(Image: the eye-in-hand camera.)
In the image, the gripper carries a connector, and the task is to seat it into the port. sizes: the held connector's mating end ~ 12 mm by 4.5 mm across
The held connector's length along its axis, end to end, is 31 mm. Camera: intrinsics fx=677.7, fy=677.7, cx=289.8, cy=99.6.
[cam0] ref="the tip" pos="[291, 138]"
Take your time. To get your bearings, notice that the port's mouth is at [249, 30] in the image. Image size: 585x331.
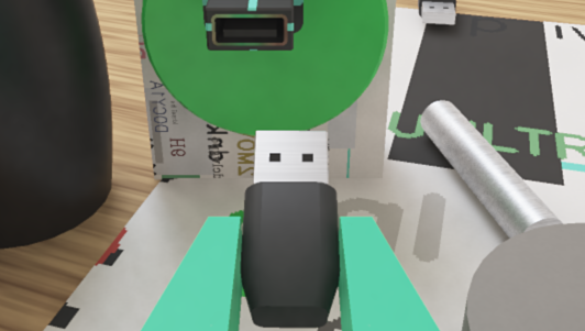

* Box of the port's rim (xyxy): [214, 17, 284, 42]
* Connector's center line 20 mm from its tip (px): [290, 243]
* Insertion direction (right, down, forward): [0.00, -0.47, 0.88]
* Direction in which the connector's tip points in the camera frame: [0.01, -0.76, 0.65]
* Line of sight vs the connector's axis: 53 deg
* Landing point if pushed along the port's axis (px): [291, 98]
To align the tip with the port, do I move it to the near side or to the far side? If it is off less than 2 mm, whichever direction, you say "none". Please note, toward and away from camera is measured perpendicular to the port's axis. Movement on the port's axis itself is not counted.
Near side
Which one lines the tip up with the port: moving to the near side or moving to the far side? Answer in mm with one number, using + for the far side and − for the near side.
-13.2
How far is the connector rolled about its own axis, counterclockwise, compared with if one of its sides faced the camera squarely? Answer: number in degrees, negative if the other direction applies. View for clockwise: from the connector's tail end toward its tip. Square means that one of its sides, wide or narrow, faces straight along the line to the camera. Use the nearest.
0
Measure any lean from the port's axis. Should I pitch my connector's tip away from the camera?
Yes.
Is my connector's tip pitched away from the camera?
No.
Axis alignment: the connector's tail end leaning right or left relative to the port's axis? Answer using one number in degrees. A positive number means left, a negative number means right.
-1
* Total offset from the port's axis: 15.7 mm
